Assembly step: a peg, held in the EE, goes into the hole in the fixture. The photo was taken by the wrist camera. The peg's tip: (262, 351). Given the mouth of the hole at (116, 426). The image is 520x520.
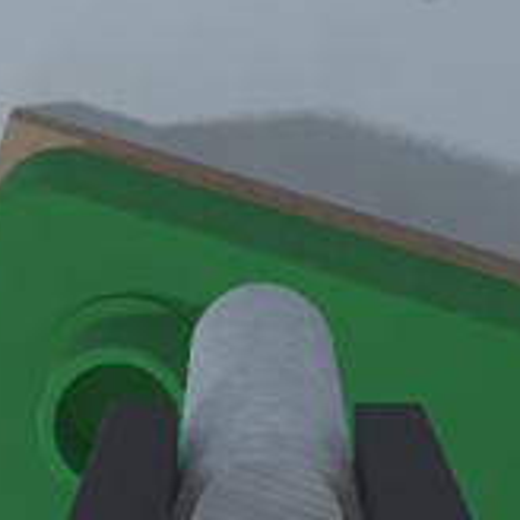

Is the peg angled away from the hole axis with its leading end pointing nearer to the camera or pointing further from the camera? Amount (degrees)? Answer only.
further, 2°
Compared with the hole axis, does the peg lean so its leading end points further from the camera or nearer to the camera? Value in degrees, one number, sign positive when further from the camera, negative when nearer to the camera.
2
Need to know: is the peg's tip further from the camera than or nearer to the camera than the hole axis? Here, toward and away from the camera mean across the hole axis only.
nearer
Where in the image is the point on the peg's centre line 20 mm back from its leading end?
(264, 422)
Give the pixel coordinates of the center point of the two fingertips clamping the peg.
(266, 486)
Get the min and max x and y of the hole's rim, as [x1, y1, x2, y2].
[53, 362, 179, 489]
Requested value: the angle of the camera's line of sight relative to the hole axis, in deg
21°
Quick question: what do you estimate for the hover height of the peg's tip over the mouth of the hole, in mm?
26 mm
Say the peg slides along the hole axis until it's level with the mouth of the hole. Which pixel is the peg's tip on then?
(260, 273)
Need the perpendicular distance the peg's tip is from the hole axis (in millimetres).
24 mm
